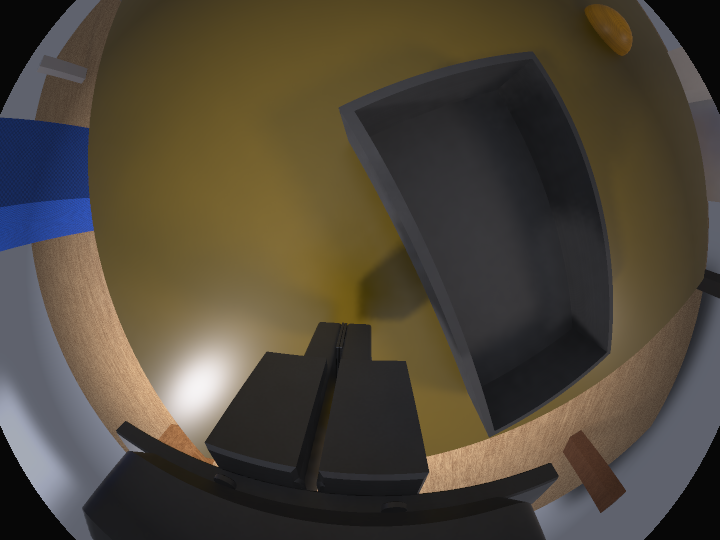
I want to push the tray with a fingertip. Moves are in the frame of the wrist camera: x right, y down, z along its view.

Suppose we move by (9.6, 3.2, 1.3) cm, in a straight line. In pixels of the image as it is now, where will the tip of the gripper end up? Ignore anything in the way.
(496, 375)

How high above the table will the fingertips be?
0.6 cm

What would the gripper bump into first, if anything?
The tray
